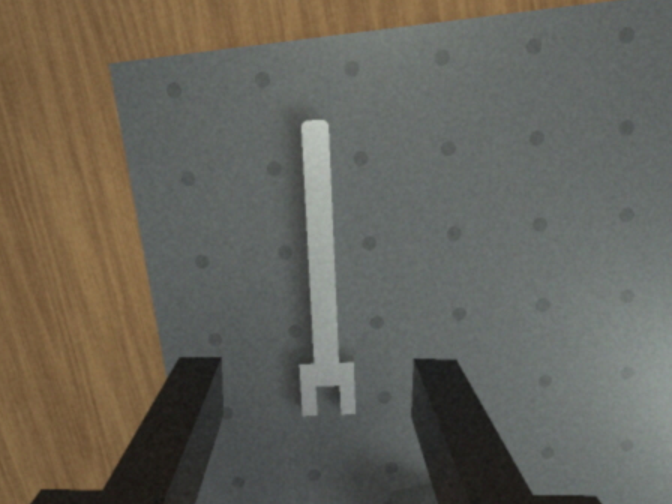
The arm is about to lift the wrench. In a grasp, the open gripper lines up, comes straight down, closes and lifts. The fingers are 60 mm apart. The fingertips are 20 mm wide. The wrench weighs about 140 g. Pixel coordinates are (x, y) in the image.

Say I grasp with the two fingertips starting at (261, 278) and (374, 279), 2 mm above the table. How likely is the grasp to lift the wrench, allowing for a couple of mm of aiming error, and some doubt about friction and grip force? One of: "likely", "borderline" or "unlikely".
likely
